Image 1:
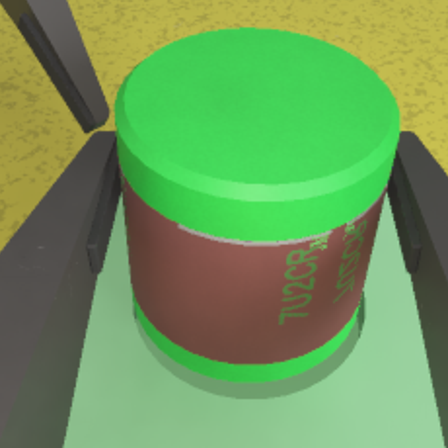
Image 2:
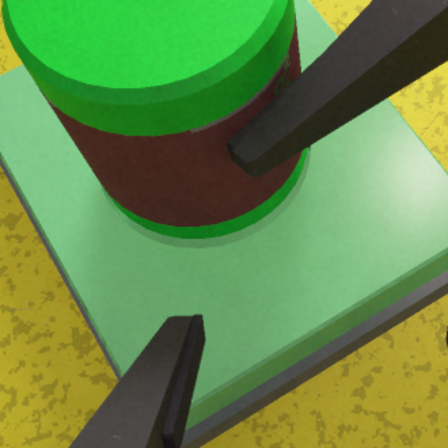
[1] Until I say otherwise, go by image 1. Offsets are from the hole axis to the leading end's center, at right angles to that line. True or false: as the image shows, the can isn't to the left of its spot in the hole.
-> False
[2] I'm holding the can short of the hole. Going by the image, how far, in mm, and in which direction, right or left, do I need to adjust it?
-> 1.0 mm, right
